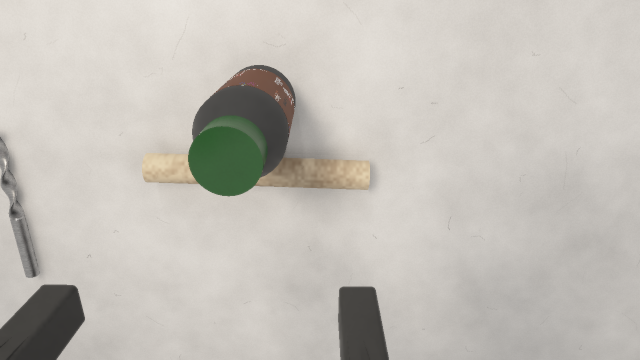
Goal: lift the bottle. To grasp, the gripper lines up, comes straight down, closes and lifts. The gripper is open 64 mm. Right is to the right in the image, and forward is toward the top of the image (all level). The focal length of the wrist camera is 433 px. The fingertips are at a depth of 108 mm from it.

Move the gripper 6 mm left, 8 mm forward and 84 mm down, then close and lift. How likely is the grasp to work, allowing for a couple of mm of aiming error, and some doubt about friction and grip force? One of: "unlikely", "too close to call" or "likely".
likely

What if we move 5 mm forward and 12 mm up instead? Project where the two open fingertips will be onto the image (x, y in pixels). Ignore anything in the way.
(51, 320) and (340, 322)

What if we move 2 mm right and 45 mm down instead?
(153, 218) and (339, 219)
